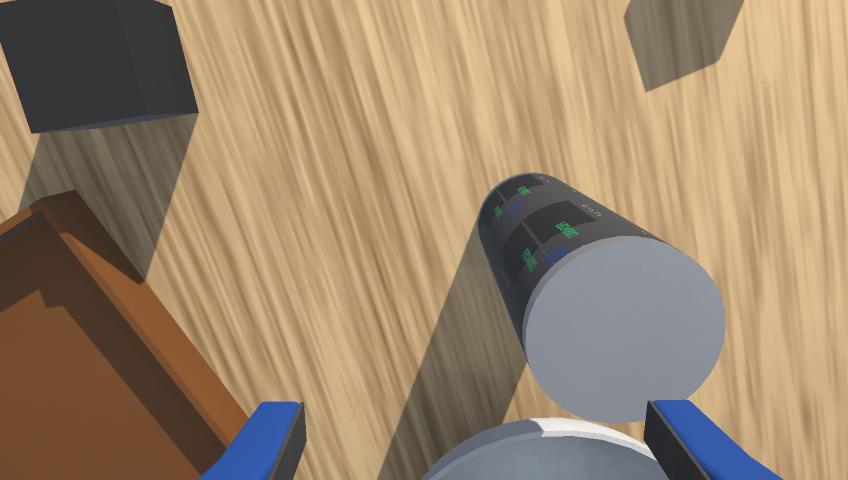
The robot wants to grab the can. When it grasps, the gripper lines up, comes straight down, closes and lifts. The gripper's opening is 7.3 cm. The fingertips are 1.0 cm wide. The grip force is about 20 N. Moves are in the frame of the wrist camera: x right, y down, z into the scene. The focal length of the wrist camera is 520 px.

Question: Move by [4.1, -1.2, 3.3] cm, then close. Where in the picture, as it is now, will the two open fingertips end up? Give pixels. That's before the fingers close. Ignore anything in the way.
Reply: [477, 338] and [740, 337]

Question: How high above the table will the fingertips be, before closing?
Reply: 12.8 cm

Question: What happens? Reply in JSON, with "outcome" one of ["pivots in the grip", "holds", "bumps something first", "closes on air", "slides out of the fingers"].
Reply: {"outcome": "holds"}

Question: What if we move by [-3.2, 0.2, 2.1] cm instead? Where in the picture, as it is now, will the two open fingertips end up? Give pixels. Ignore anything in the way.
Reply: [200, 401] and [485, 400]

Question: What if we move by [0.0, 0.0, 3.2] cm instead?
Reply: [331, 380] and [595, 379]

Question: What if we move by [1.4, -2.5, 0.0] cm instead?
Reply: [369, 303] and [709, 301]
